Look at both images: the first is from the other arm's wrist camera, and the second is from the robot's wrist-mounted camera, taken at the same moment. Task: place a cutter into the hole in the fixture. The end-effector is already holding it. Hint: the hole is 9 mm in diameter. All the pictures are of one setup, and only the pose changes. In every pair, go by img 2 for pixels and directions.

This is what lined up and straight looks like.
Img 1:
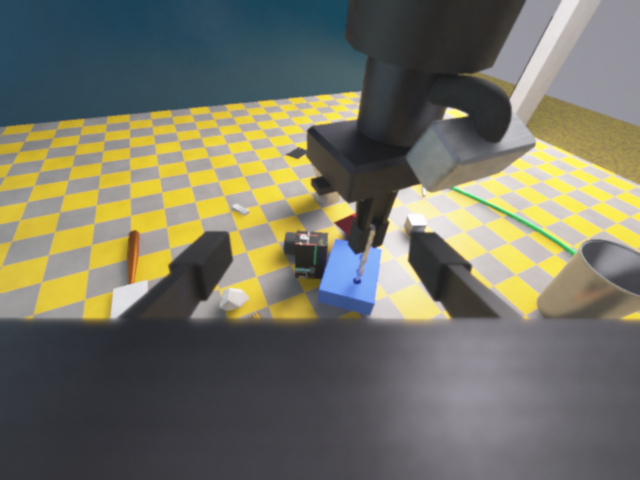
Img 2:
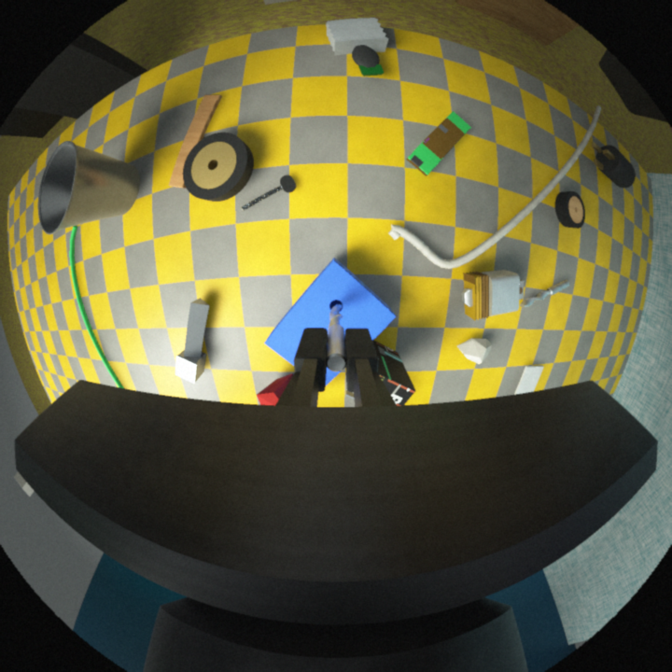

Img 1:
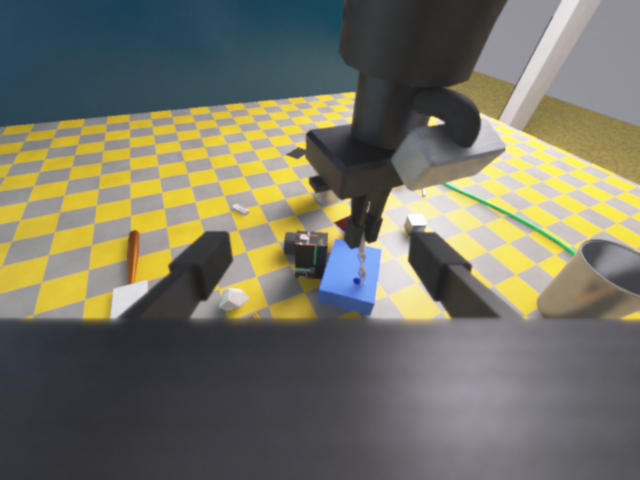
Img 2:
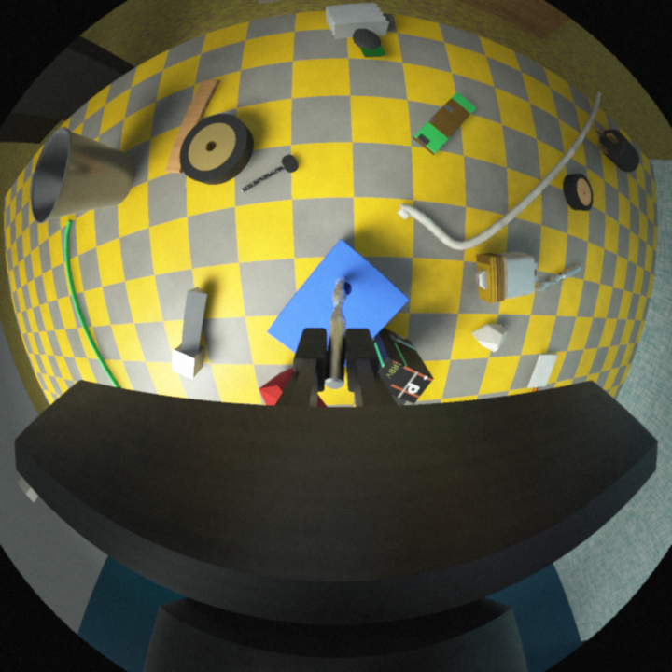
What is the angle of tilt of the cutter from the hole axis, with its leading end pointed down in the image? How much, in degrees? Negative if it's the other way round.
-25
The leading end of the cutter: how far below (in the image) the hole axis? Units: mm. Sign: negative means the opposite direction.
-6
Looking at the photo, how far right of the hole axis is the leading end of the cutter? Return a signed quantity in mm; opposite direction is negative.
-2
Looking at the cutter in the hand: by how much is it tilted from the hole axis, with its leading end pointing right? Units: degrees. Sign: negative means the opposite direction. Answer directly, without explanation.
3

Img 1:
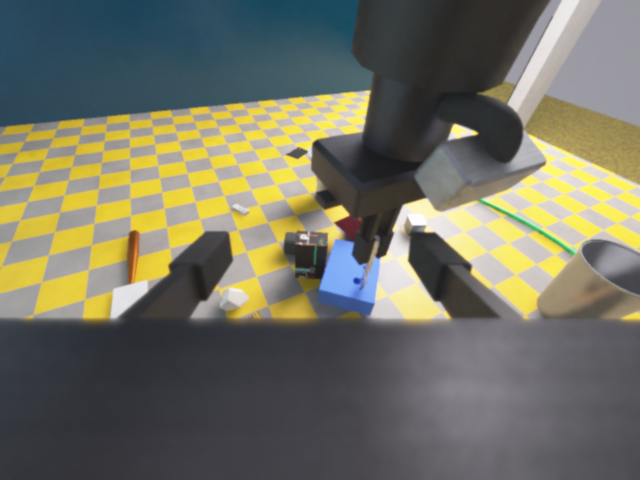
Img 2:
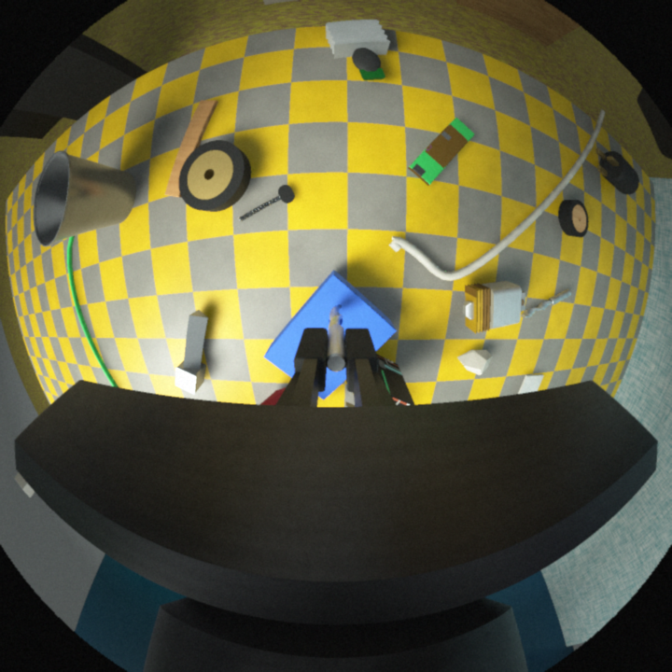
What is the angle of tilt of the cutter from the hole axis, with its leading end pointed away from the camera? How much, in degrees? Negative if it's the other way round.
0
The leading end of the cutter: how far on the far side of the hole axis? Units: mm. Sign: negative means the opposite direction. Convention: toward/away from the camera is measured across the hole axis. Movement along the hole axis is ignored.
-8
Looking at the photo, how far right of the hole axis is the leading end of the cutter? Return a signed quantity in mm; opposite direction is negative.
0
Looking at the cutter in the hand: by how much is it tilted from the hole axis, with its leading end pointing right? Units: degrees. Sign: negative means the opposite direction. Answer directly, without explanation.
0

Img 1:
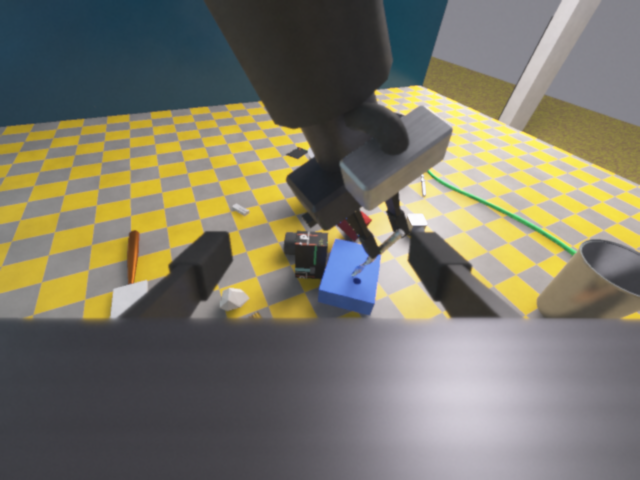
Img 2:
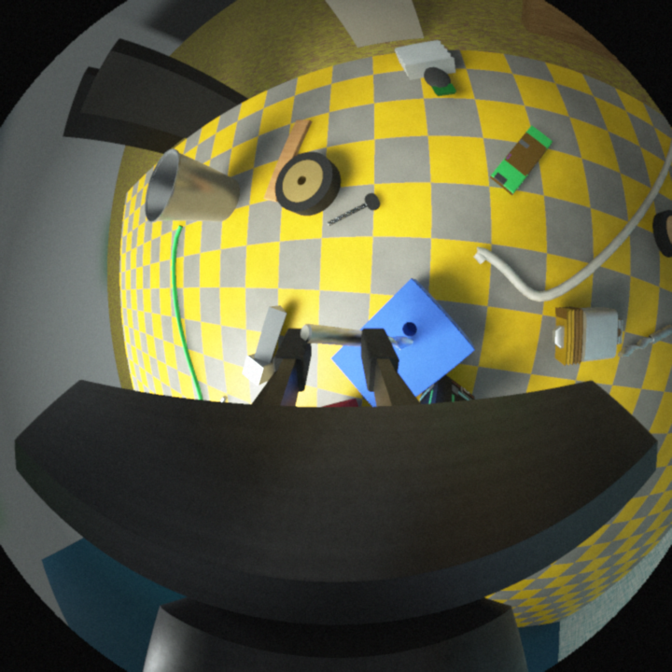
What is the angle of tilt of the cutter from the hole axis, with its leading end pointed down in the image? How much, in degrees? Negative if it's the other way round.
12
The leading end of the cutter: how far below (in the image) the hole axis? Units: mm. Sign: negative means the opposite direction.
8
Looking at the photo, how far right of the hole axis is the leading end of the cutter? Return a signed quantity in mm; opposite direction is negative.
0
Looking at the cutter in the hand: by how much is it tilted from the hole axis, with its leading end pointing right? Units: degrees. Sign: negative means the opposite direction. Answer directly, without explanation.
27

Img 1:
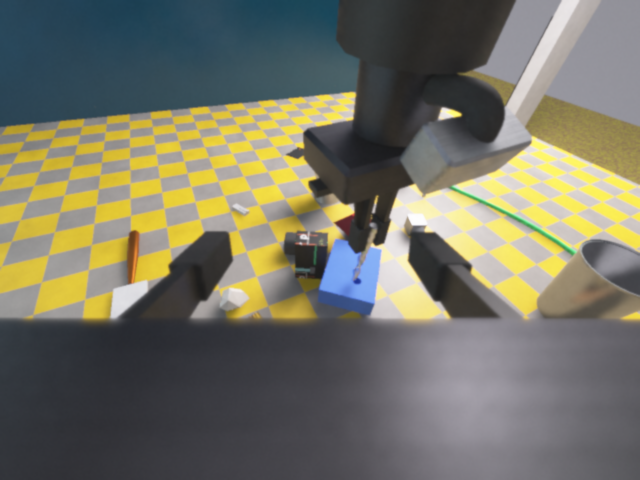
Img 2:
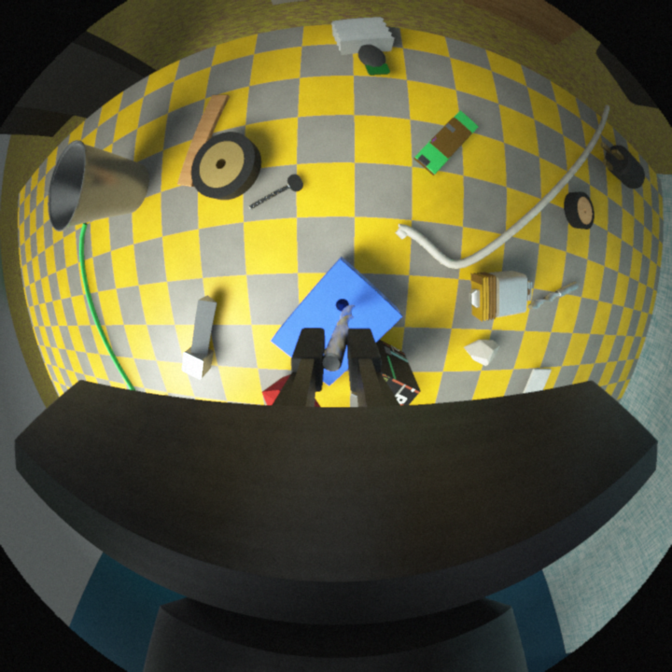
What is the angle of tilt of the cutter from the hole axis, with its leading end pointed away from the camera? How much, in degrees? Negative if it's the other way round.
0
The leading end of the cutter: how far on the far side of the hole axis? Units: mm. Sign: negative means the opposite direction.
1
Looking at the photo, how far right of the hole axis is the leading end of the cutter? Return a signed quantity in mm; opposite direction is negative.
5
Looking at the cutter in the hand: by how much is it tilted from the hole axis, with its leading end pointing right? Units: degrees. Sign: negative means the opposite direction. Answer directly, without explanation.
6
